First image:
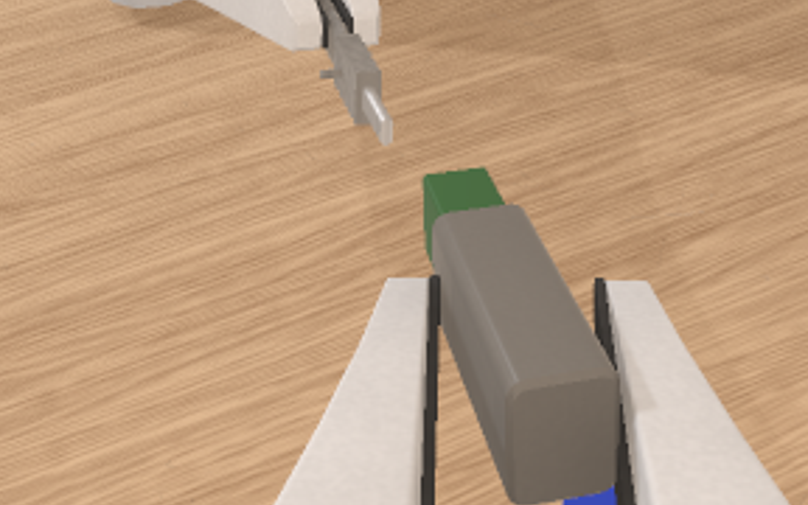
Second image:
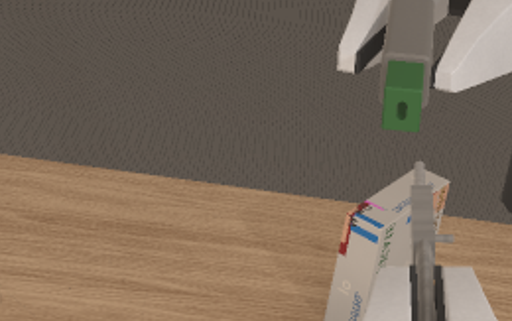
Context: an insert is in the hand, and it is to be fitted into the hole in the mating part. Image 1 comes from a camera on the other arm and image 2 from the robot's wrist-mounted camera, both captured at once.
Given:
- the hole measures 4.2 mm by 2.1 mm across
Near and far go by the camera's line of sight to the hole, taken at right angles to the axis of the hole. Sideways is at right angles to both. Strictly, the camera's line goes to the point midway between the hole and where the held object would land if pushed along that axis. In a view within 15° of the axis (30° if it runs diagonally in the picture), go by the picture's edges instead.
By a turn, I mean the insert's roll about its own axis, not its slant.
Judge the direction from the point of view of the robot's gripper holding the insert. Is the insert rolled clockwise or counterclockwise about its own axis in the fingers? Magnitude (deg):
0°

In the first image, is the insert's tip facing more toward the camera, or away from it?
toward

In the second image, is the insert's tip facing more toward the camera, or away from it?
away
